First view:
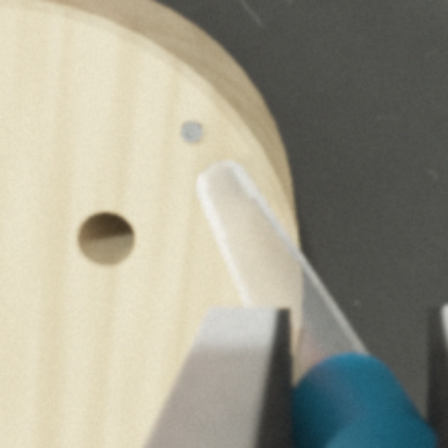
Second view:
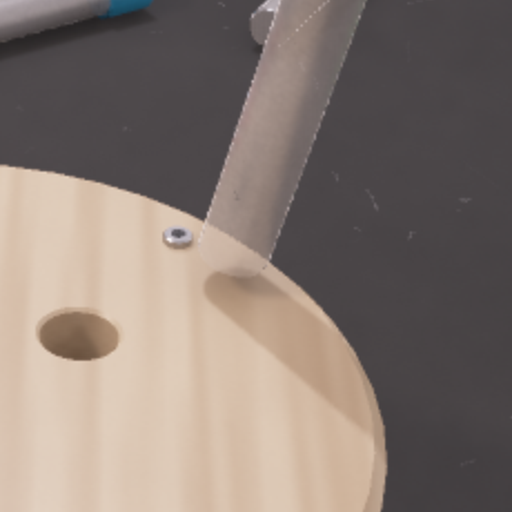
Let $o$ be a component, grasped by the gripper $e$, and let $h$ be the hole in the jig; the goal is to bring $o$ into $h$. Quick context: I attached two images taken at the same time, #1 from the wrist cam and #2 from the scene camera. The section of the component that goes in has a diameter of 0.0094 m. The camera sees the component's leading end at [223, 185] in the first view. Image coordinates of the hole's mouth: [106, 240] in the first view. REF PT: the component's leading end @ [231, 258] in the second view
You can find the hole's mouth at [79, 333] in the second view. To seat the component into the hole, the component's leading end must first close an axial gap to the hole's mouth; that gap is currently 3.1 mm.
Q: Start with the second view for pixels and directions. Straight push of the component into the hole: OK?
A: Not yet. Swing the component's rear end 10° to the left and 3° toward the viewer, pivoting on its tip. Shift the component 18 mm to the left and 15 mm toward the viewer. Then guide it straight in.
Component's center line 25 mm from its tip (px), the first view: [248, 231]
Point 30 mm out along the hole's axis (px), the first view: [73, 312]
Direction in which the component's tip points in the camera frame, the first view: [-0.26, -0.20, 0.95]
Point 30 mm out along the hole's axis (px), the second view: [93, 124]
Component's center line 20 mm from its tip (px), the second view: [279, 123]
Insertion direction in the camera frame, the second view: [0.02, 0.75, 0.66]
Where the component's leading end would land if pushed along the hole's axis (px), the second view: [228, 278]
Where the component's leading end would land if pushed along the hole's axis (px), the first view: [223, 180]
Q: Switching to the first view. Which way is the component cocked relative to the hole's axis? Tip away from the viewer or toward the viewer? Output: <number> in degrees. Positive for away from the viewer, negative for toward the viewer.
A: +4
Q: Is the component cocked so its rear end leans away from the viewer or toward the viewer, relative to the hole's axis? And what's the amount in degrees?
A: 4° toward
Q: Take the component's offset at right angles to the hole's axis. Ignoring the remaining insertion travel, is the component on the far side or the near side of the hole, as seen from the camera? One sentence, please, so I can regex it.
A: It is on the near side.
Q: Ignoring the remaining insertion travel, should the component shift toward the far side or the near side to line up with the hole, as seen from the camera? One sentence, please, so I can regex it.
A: It should shift toward the far side.
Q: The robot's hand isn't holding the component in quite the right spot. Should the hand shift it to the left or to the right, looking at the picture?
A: It should shift it to the left.
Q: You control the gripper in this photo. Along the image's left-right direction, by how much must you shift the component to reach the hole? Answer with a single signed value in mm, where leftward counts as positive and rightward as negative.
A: +16 mm
